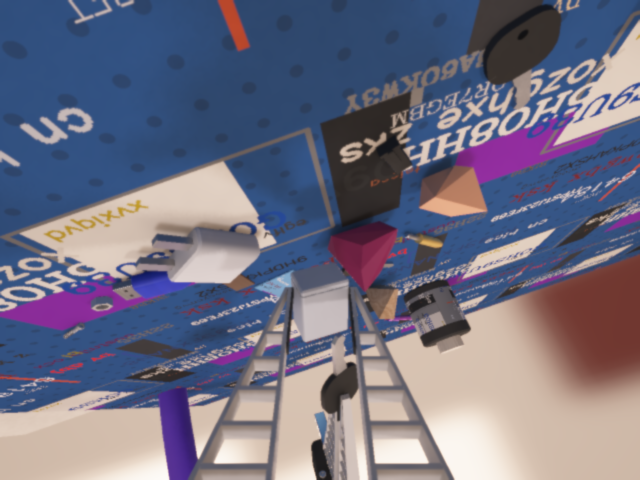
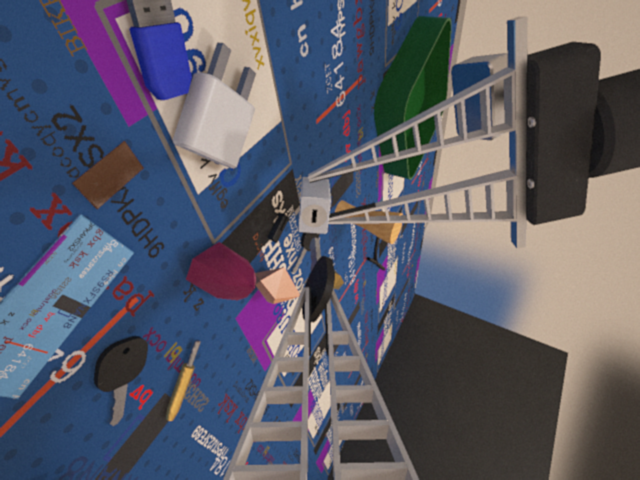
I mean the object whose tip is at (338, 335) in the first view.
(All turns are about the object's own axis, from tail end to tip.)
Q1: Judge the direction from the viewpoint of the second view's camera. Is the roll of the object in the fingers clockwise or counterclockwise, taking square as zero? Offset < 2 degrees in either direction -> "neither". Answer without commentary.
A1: clockwise
